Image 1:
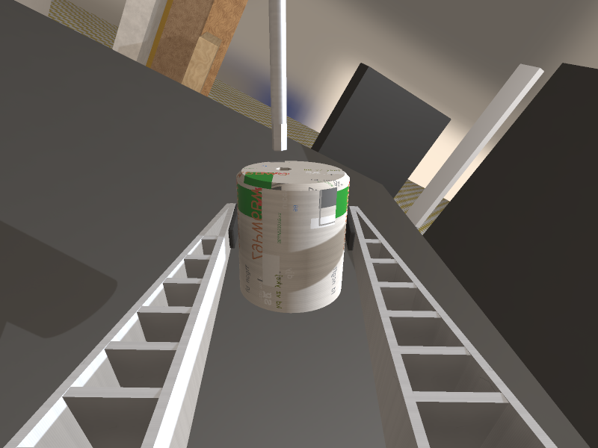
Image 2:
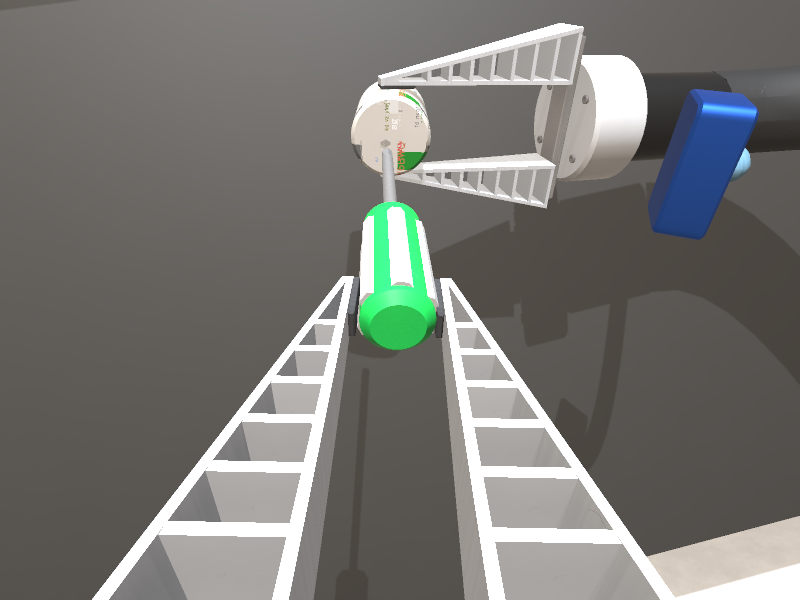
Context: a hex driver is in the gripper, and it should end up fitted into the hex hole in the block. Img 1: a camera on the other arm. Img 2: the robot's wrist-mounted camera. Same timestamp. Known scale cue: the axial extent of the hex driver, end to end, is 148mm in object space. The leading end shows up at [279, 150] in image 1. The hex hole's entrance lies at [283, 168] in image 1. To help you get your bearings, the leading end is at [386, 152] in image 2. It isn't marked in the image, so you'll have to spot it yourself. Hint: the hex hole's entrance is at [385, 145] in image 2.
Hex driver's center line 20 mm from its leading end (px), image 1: [278, 94]
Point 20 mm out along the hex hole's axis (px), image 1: [284, 115]
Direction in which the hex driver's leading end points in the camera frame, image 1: [-0.01, 0.92, 0.38]
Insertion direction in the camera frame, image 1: [-0.03, 0.94, 0.34]
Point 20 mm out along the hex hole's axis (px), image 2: [384, 156]
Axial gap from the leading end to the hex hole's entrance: 7 mm
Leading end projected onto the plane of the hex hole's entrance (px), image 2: [387, 148]
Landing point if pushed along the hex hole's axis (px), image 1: [279, 169]
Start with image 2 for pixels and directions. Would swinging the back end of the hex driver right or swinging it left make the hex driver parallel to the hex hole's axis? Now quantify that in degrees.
Left, 2°
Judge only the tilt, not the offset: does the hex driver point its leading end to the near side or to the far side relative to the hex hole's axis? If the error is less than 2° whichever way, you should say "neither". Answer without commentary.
neither
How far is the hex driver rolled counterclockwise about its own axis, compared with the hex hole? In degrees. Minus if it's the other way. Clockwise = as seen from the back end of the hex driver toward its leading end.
-13
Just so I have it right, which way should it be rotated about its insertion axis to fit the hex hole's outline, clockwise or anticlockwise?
Anticlockwise
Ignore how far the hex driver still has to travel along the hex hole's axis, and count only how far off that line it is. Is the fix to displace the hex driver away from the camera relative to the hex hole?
No
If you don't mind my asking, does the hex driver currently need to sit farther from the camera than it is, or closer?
closer
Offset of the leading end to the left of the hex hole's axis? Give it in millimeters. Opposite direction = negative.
-1
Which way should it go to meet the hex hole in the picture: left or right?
Left
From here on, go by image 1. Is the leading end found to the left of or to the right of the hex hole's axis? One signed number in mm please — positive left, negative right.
2
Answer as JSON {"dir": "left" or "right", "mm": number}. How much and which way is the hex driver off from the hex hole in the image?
{"dir": "left", "mm": 2}
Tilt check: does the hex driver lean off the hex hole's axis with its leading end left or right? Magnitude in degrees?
Right, 1°
